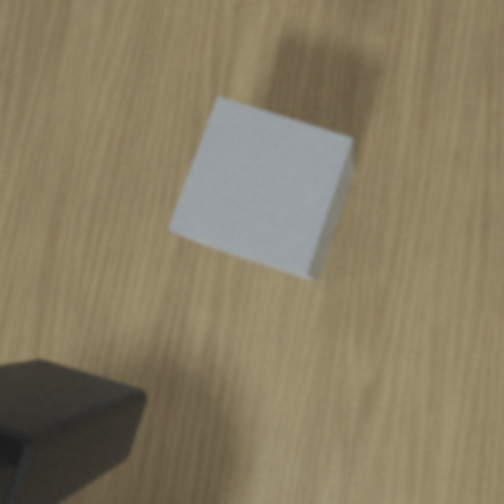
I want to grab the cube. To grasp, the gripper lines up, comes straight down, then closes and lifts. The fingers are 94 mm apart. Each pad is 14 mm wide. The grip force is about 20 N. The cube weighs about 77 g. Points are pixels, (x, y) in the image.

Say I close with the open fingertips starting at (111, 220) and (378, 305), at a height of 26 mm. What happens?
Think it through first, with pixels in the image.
Way in: clear.
The fingers overlap it by 18 mm from their tips.
Width at the pads: 43 mm
Once gripped, the pads press on it head-on.
Weight: about 77 g
Center of mass: (272, 198), 21 mm horizontally from the middle of where it's gripped
The pads can hold that.
Answer: It's held firmly, and lifts cleanly.
